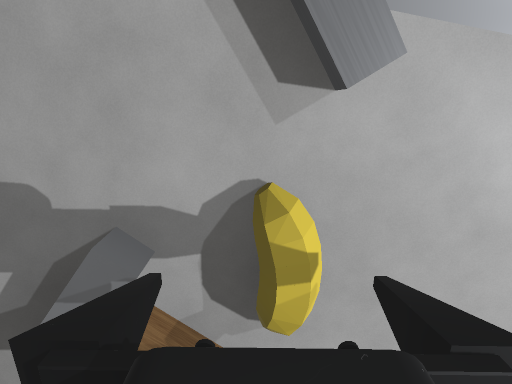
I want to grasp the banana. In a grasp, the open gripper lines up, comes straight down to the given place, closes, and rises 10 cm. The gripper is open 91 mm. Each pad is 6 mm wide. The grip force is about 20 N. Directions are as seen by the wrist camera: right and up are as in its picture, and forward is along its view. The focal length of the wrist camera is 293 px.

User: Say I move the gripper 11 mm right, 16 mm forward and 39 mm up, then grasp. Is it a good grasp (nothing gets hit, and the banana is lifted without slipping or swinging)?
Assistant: No

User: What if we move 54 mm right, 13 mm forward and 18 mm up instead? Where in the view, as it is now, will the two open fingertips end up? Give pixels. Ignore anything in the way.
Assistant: (283, 232) and (475, 234)

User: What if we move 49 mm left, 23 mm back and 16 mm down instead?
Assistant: (2, 341) and (260, 344)

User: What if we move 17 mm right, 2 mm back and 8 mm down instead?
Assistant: (199, 298) and (415, 301)
